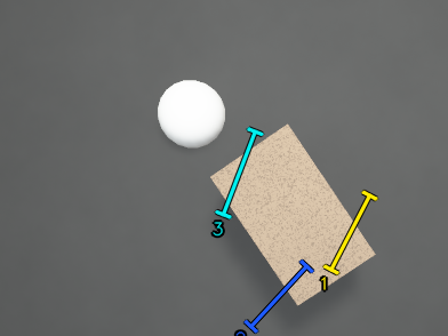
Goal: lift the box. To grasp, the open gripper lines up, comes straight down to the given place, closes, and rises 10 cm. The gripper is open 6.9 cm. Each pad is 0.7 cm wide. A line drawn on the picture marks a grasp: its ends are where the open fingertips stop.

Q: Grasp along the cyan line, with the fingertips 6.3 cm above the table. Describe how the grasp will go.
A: It slips out as the fingers close.
